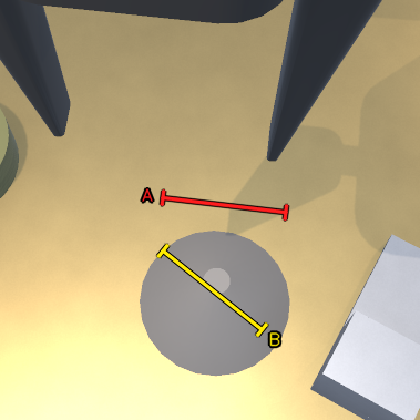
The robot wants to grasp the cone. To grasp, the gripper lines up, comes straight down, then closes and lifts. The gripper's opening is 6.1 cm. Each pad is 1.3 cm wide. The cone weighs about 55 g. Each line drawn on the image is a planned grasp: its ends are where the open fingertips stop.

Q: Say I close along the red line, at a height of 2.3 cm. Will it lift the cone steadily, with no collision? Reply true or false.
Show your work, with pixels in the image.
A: Open fingertips: [162, 197] and [285, 212]
Way in: clear.
Between the pads: nothing. They close 1.9 cm to the side of it.
Answer: false
